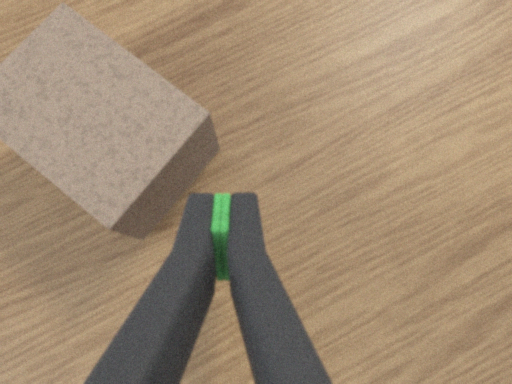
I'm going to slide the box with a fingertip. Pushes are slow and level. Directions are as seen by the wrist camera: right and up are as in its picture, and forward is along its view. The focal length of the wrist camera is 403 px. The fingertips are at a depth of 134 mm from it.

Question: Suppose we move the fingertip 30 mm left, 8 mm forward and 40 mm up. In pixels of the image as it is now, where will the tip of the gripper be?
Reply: (141, 103)

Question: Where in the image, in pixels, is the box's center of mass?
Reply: (105, 129)

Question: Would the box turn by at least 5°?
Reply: Yes
